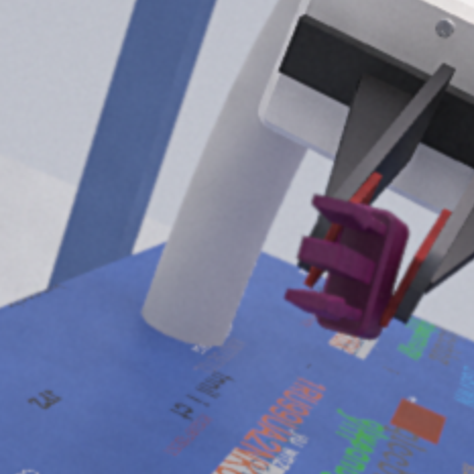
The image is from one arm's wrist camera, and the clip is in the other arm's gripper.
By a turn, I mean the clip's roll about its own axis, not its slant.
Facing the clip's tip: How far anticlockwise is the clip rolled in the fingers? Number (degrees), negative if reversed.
+13
